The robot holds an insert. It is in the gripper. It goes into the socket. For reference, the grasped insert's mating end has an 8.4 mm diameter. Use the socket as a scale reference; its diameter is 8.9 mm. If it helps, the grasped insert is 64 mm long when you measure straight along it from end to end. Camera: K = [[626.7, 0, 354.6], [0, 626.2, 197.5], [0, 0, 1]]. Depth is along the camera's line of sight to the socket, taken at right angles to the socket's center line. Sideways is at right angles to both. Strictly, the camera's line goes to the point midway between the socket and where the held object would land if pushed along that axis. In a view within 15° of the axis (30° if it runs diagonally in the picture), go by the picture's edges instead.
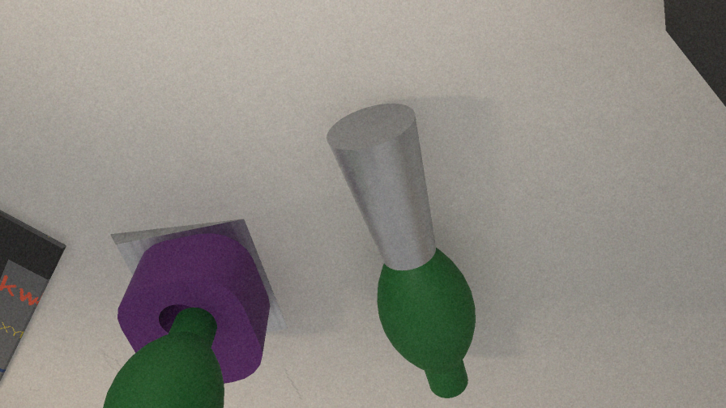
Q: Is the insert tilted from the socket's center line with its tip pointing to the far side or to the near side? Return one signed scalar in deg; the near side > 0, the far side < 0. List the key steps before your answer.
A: Tip at (196, 324)
20 mm back along its center line: (168, 396)
If it were straight, that would be at (172, 407)
The difference has a component of 9.3 px to the near side
At about 3.88 px/mm, that's 9.3 / 3.88 = 2.4 mm
Its back end leans asin(2.4 / 20) = 7° that way, so its tip points to the far side
Final answer: -7
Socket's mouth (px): (181, 321)
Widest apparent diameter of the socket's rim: 45 px
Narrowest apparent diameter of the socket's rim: 32 px
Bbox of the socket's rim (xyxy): [158, 304, 203, 337]
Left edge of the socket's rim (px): (159, 315)
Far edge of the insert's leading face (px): (191, 339)
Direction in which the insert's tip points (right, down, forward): [0.00, -0.42, 0.91]
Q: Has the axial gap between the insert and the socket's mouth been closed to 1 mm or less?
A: Yes
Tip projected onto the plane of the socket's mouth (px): (196, 321)
